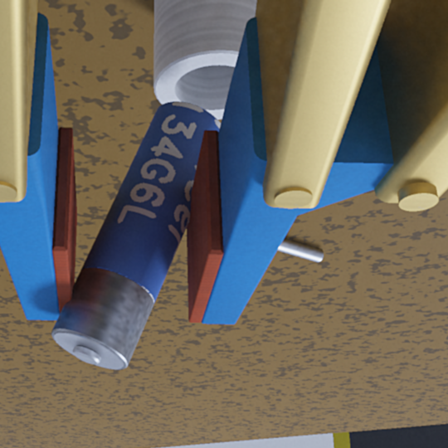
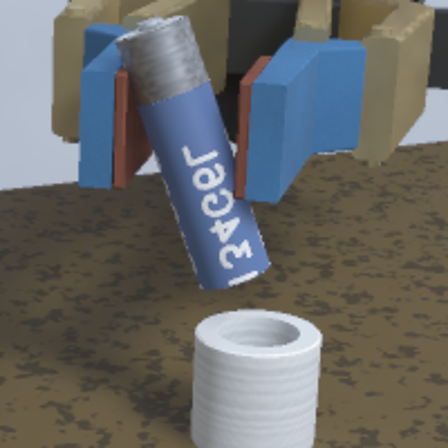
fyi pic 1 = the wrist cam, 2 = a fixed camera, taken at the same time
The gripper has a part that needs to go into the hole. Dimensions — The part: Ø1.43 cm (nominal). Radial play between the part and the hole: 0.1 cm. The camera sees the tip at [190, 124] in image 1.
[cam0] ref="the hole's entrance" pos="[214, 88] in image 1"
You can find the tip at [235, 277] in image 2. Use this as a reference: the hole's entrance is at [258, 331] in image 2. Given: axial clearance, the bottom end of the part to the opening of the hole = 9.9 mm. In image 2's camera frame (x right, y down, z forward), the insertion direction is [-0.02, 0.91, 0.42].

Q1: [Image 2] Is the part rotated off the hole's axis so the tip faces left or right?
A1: Right
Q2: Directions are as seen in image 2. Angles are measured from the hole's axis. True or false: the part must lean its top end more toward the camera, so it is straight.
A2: True
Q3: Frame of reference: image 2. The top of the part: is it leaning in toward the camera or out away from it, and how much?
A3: Out away from the camera, 4.9 degrees
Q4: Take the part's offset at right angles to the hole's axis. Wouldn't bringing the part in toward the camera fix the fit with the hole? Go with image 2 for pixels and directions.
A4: Yes
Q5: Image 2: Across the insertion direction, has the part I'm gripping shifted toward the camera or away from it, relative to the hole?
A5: It has shifted away from the camera.
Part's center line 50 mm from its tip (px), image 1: [88, 351]
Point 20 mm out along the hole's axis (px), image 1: [217, 177]
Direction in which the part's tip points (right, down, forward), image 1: [0.39, -0.84, 0.38]
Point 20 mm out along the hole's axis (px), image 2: [263, 233]
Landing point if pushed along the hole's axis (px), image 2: [233, 324]
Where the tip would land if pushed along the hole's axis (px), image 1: [189, 81]
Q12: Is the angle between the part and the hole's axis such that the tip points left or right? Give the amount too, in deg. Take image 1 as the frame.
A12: Right, 21.0°
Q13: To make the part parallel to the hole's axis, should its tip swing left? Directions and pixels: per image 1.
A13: Yes
